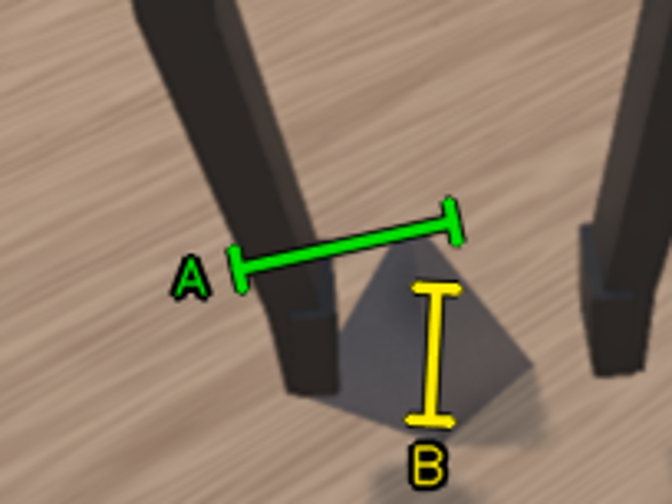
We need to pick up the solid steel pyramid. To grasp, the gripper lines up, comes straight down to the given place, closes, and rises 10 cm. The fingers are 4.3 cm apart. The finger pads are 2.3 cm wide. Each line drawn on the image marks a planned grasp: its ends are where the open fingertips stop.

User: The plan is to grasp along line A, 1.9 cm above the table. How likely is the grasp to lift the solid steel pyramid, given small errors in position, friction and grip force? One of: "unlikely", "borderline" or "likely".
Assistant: unlikely
